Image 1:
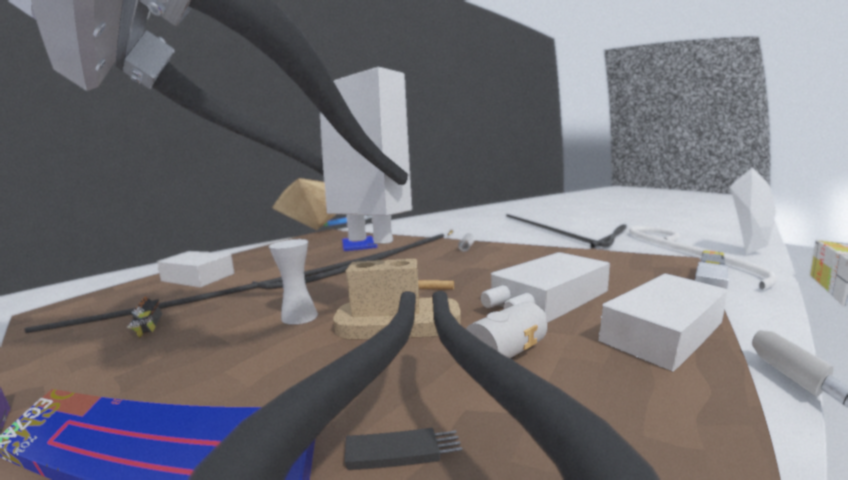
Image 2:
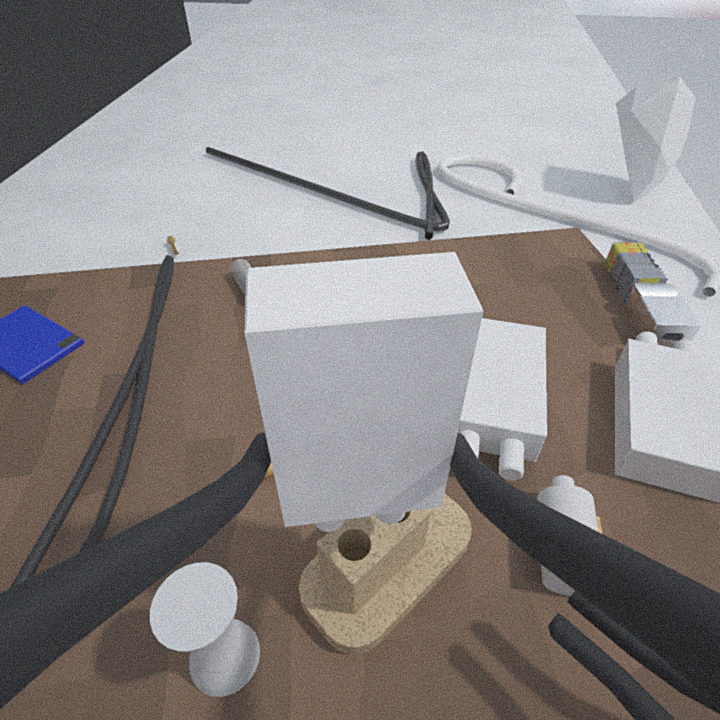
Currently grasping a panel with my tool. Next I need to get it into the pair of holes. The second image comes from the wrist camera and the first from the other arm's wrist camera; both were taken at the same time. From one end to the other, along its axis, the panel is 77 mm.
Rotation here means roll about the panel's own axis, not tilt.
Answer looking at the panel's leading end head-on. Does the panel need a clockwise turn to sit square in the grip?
No

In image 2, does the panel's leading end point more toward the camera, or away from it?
Away

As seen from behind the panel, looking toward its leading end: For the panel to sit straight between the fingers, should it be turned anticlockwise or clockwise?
Clockwise
